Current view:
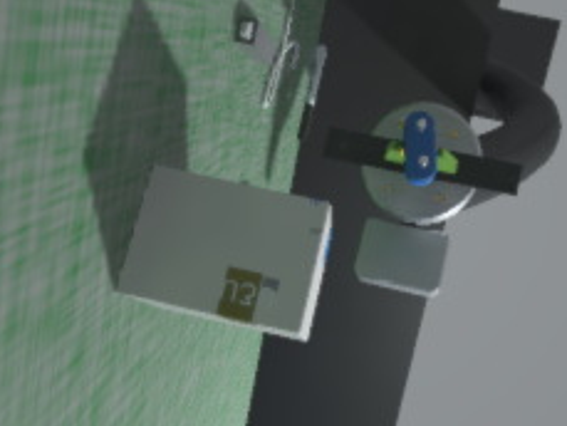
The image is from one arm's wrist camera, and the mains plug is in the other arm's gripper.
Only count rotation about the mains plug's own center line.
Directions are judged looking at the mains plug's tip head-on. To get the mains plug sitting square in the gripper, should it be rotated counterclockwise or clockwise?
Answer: clockwise
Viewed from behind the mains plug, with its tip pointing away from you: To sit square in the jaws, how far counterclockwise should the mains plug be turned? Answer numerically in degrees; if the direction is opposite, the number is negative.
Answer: +15.3
